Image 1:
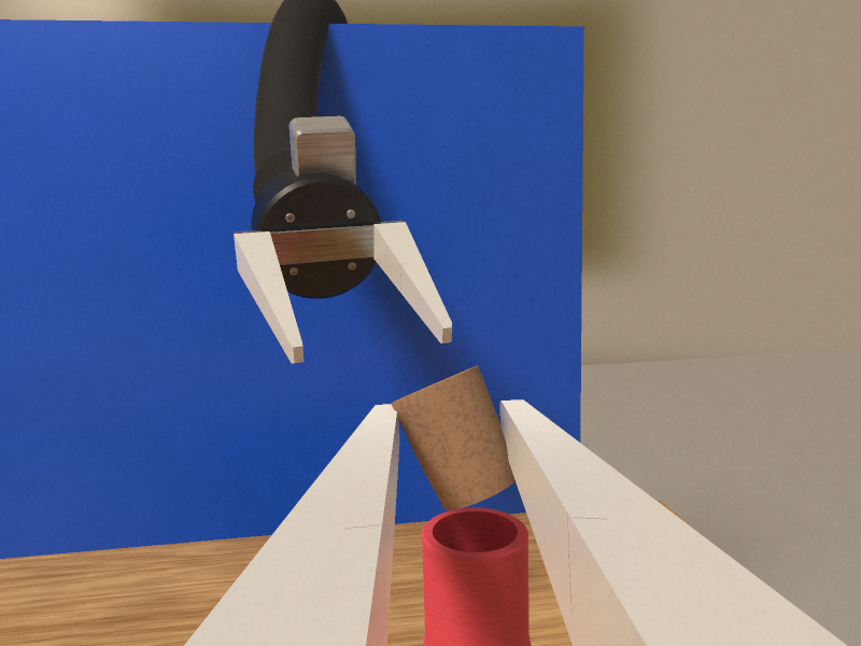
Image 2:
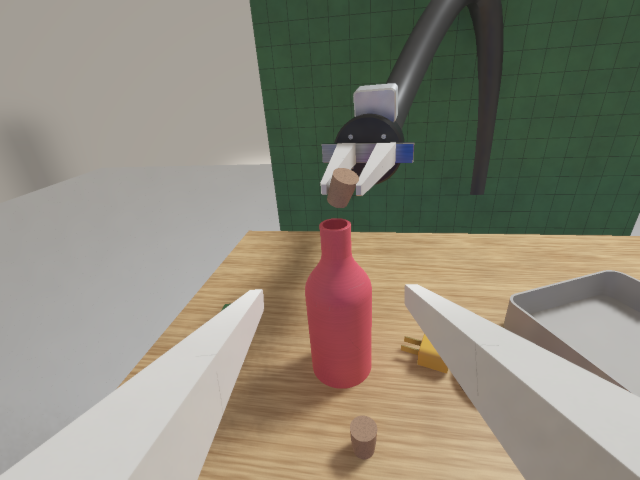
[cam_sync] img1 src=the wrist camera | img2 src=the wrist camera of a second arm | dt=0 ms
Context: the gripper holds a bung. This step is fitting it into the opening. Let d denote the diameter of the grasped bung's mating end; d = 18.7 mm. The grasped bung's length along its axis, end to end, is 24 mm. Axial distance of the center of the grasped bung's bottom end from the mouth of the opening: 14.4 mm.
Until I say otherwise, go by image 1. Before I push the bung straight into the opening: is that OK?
Not yet. Swing the bung's top 22.5 deg right and 12.0 deg closer to the camera, pivoting on its leading end. Shift the bung 1.4 mm left and 11.7 mm farther from the camera. Then guide it straight in.
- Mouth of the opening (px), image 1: [474, 530]
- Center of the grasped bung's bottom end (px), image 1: [480, 492]
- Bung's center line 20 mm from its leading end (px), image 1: [441, 401]
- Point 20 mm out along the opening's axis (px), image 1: [473, 446]
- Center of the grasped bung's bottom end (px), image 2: [337, 201]
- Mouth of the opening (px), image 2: [335, 224]
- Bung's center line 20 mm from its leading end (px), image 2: [344, 180]
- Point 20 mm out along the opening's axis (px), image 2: [333, 199]
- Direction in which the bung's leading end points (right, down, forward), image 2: [-0.24, 0.67, 0.70]
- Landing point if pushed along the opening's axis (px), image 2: [338, 218]
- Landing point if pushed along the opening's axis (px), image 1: [481, 557]
